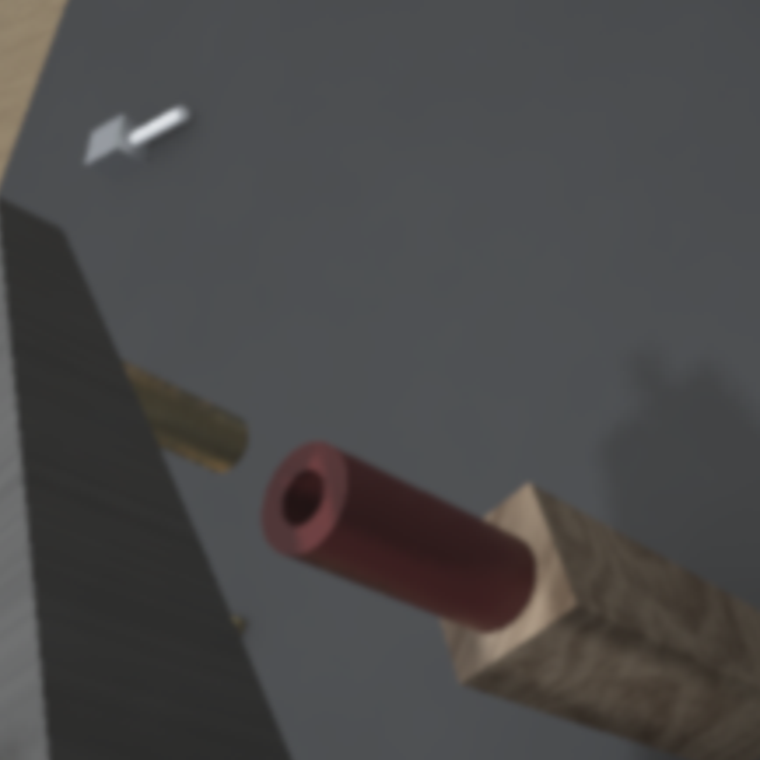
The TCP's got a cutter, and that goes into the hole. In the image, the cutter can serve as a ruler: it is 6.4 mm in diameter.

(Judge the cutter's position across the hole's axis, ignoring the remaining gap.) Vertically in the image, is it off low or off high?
High
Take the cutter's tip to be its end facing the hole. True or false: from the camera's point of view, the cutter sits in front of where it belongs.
False
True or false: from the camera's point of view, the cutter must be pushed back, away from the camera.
False
